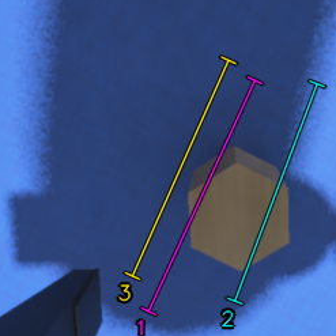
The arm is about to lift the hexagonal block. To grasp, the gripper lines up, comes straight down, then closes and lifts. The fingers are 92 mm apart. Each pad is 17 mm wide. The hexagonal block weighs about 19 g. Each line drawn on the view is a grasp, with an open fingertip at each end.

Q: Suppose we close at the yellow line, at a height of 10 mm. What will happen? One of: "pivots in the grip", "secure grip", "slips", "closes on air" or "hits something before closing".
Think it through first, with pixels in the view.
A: Open fingertips: [132, 276] and [228, 60]
Way in: clear.
The fingers overlap it by 22 mm from their tips.
They meet a corner or a slope.
That's too steep for friction to hold.
Answer: slips
